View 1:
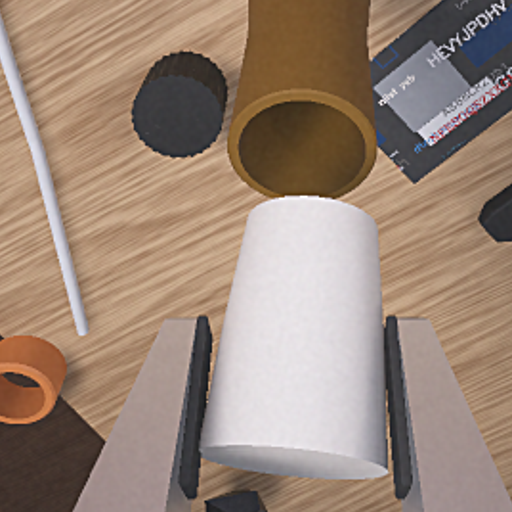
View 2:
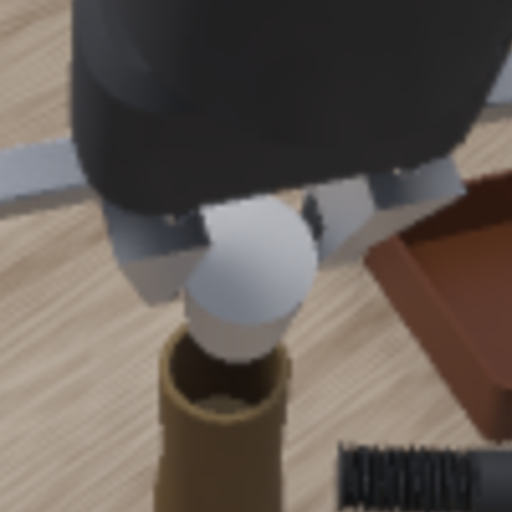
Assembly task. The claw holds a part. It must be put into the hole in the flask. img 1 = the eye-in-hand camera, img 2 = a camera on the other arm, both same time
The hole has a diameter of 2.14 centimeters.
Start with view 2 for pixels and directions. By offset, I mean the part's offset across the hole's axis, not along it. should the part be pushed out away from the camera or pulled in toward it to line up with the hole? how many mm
pulled in toward the camera, 1 mm
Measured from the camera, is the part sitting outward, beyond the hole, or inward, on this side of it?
Outward
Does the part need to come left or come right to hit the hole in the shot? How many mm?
Left, 2 mm
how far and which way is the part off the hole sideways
2 mm right
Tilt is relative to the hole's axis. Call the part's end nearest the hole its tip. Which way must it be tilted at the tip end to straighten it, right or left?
right
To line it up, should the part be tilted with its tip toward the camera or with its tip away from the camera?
Tilt it 17° with its tip toward the camera.
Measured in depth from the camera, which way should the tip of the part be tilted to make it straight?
Toward the camera
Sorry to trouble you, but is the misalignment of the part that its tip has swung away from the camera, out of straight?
Yes
